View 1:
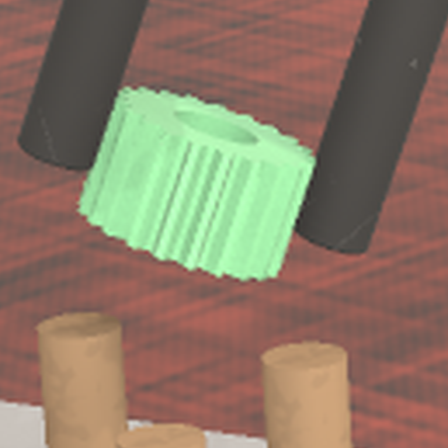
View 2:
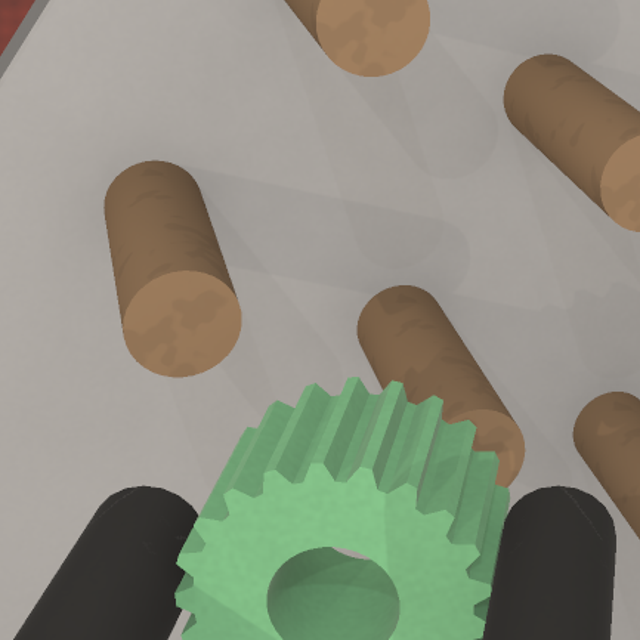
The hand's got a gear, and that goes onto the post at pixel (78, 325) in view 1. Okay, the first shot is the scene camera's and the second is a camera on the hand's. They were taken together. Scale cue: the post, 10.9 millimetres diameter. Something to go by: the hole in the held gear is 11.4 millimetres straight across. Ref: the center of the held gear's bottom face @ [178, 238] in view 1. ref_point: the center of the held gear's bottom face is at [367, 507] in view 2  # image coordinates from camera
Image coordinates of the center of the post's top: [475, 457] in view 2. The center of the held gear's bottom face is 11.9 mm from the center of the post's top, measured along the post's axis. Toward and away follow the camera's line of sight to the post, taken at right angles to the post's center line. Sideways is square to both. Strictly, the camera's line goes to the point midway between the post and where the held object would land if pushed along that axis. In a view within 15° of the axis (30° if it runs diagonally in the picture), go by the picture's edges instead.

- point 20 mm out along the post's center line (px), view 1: [68, 178]
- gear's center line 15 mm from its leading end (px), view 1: [214, 131]
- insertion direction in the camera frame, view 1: [0.04, 0.94, 0.35]
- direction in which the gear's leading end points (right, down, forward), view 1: [-0.33, 0.91, 0.27]
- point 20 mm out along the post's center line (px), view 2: [530, 553]
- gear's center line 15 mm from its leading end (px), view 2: [334, 601]
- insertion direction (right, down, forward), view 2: [-0.37, -0.26, 0.89]
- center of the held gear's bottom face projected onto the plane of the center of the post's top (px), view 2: [343, 450]
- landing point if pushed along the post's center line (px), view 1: [184, 325]
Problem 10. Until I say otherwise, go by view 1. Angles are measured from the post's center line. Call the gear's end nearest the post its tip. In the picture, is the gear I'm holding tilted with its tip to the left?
Yes
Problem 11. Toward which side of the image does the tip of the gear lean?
Left
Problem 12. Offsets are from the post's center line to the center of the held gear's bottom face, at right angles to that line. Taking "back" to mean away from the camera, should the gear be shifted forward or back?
back
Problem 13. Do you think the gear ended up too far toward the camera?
Yes
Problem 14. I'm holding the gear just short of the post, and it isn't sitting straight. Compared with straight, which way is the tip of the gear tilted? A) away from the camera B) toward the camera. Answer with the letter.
B
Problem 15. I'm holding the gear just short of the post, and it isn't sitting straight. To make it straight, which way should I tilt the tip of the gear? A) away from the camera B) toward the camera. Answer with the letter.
A
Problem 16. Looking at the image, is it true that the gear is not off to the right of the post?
No
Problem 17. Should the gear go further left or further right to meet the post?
left
